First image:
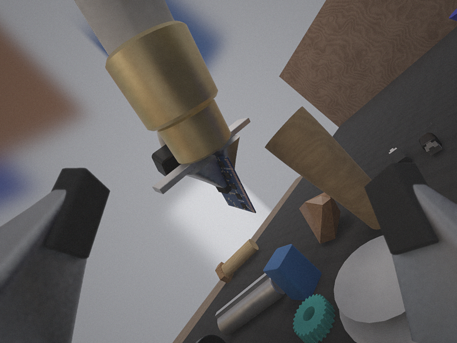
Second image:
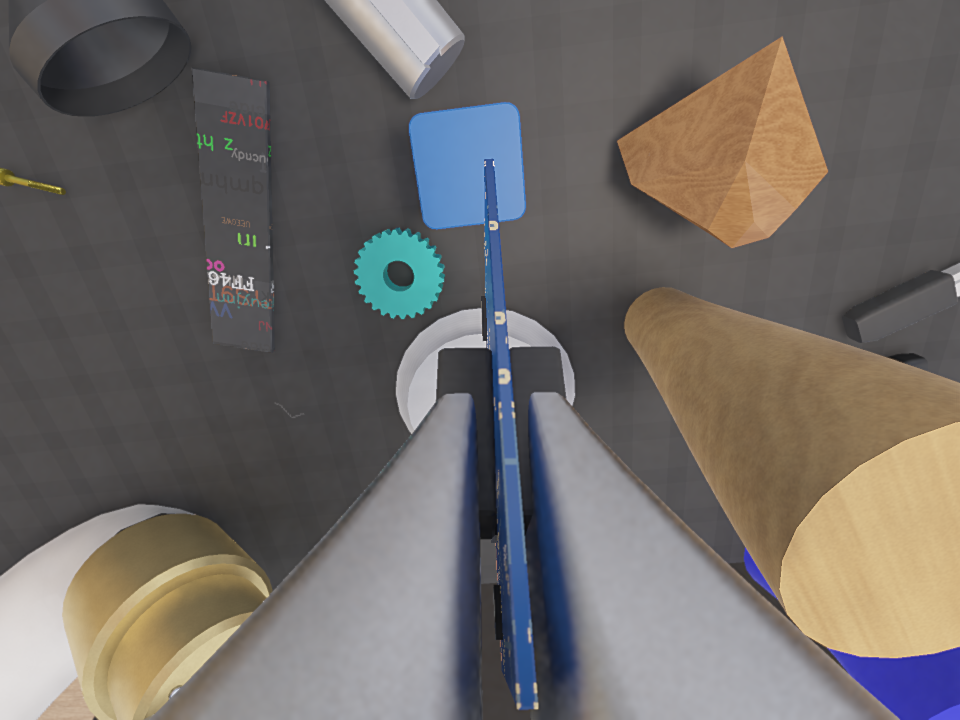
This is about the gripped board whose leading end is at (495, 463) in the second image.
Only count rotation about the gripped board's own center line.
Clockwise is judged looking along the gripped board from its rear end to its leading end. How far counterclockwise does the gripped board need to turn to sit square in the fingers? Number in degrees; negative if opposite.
-1
